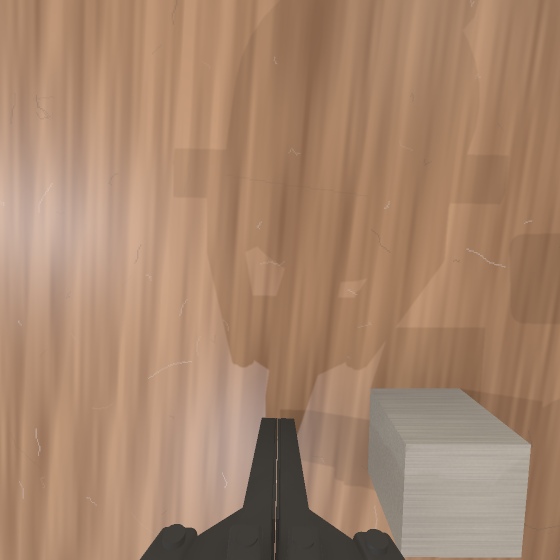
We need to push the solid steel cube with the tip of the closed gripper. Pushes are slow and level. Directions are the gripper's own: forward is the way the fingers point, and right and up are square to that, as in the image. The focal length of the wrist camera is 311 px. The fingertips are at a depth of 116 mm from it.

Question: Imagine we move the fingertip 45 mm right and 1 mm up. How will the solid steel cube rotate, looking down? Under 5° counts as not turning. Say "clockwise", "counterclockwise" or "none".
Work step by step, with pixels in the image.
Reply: The push goes from (277, 442) to (397, 444).
In the image, it goes mostly right.
The center of mass is at (434, 460). Projected to the push's height, it's at (422, 443).
The push's line passes through the center of mass.
Pushing right, through the center of mass, slides it with almost no turn.
Answer: none

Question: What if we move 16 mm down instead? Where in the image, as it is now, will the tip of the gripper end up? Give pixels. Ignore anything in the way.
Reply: (276, 481)
